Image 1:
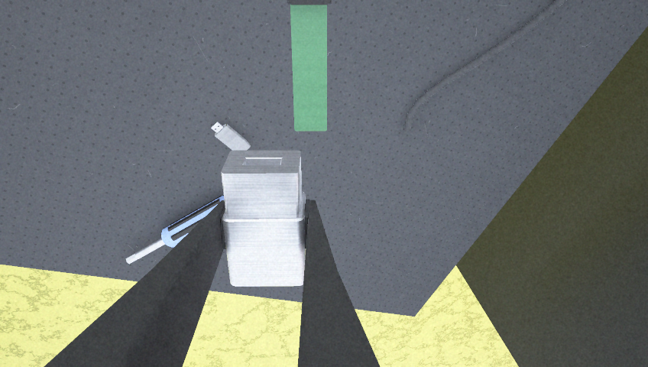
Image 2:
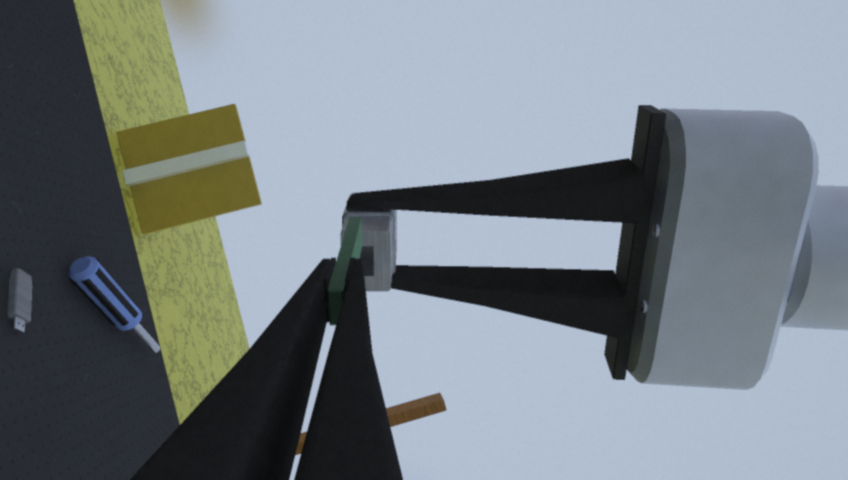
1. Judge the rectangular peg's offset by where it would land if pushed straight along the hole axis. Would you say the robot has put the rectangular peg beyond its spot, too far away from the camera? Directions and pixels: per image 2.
No

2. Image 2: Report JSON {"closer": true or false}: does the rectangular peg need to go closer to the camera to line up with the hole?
{"closer": false}

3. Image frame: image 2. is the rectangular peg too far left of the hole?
yes
